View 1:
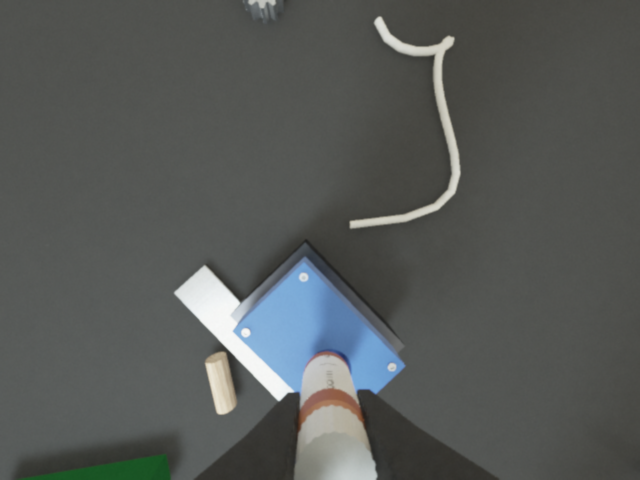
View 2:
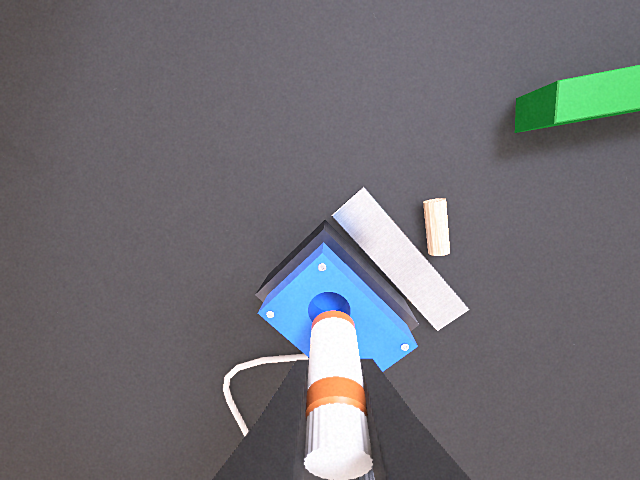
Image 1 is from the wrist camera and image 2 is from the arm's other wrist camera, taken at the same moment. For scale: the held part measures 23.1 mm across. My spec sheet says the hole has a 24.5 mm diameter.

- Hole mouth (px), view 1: [329, 370]
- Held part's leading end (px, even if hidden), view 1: [326, 373]
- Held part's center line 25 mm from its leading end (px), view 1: [328, 402]
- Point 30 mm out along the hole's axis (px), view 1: [334, 415]
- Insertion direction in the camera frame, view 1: [-0.04, -0.06, 1.00]
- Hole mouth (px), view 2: [329, 311]
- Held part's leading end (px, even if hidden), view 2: [333, 324]
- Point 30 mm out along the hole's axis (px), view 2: [328, 347]
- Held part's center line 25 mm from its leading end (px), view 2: [334, 366]
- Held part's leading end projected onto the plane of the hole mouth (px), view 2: [332, 316]
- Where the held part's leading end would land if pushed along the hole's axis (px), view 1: [325, 364]

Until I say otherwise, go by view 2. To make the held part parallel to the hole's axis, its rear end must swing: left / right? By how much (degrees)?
1 deg left

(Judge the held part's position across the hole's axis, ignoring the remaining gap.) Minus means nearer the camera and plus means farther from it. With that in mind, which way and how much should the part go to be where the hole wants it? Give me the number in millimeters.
-3.4 mm

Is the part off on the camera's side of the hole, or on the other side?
the other side

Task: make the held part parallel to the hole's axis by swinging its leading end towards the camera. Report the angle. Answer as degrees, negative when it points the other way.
-10

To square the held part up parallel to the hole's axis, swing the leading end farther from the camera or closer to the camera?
Farther

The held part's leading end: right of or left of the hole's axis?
Right
